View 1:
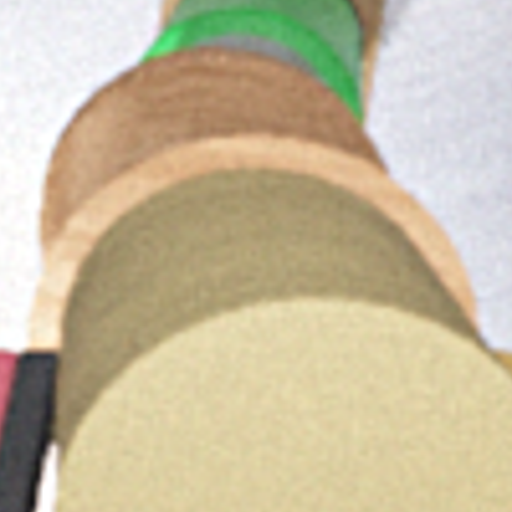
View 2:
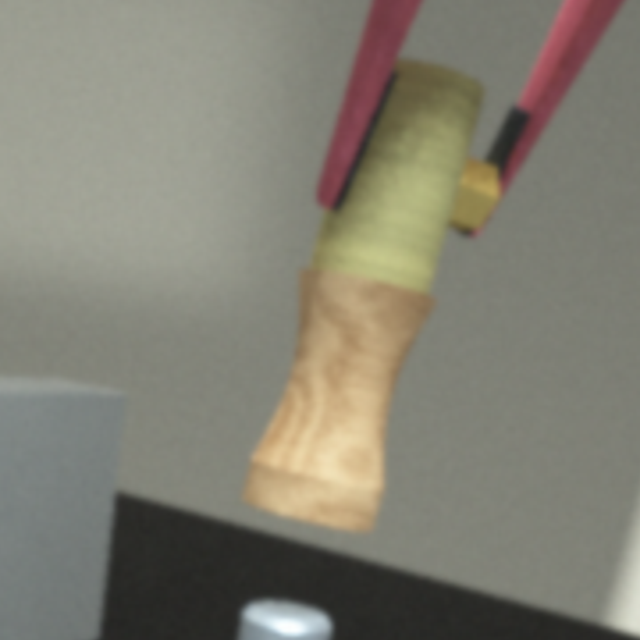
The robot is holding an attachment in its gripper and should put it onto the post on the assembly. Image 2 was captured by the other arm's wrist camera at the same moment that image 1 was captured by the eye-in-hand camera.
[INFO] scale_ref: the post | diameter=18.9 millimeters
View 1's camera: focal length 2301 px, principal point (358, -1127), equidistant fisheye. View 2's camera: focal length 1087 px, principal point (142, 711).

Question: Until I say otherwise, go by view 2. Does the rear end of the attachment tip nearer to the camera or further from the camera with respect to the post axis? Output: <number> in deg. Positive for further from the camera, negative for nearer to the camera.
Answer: +5

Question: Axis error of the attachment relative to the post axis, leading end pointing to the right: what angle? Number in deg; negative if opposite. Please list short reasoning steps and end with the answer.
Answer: Leading end at (306, 515)
50 mm back along its center line: (374, 258)
If it were straight, that would be at (353, 253)
The difference has a component of 21.8 px to the right
At about 5.3 px/mm, that's 21.8 / 5.3 = 4.1 mm
Its rear end leans asin(4.1 / 50) = 5° that way, so its leading end points to the left
Answer: -5

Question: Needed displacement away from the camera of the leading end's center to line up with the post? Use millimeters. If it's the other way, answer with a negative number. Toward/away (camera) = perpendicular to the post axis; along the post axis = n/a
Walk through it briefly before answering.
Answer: Leading end at (306, 515), post at (288, 612)
Gap along the axis ≈ 21.0 mm
Pushed straight on, it lands at (288, 613)
Its miss has a component of 0.1 px nearer to the camera
Scale that way ≈ 1.22 px/mm
Offset = 0.1 / 1.22 = 0.1 mm
Answer: +0.1
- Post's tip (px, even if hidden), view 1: (227, 163)
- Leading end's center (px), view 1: (213, 210)
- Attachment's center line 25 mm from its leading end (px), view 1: (233, 277)
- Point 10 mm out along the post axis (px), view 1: (221, 184)
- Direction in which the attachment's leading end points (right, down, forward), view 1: [-0.12, 0.37, 0.92]
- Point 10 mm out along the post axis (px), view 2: (296, 567)
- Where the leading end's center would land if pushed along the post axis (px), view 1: (227, 164)
